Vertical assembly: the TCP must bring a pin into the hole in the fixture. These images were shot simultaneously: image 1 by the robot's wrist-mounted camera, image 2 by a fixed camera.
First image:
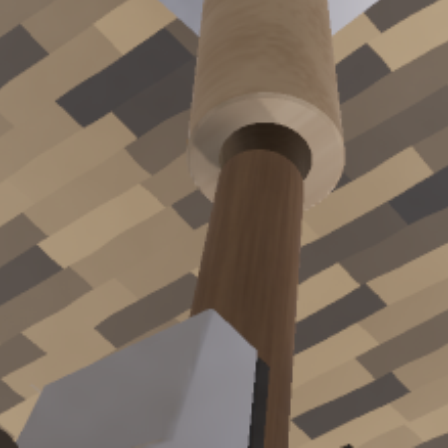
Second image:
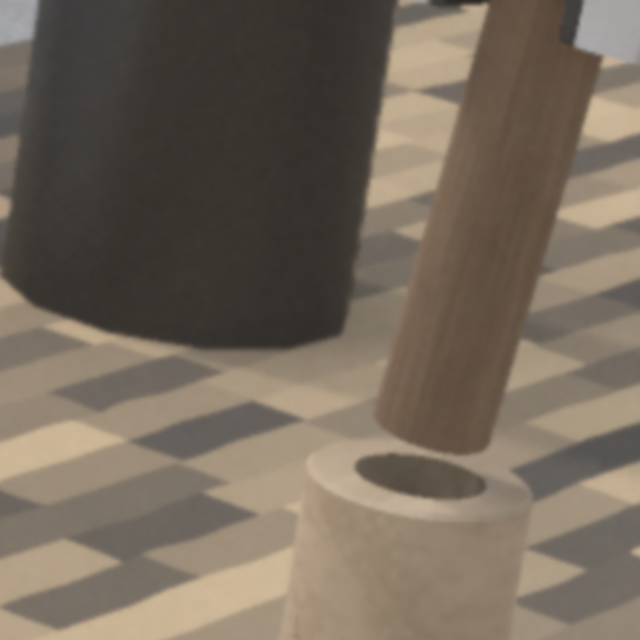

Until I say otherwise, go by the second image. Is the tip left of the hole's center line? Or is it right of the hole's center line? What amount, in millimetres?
0 mm
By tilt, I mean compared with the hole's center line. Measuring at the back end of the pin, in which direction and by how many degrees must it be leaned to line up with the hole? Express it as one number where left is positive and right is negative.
+6°
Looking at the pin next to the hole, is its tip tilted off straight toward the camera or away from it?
Its tip is tilted off away from the camera.
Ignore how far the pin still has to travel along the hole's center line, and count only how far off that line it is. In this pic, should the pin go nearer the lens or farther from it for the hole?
Nearer
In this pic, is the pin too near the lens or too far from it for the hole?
Too far
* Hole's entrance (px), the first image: (265, 160)
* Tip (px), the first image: (260, 187)
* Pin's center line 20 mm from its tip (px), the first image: (242, 321)
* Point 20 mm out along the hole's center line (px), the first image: (265, 305)
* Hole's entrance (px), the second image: (420, 476)
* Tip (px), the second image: (431, 427)
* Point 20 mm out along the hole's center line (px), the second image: (461, 217)
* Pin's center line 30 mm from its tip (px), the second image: (539, 53)
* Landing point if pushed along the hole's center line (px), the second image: (423, 474)
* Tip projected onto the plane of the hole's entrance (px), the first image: (260, 164)
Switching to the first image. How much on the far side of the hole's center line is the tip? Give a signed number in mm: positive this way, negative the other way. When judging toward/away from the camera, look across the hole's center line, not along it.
1
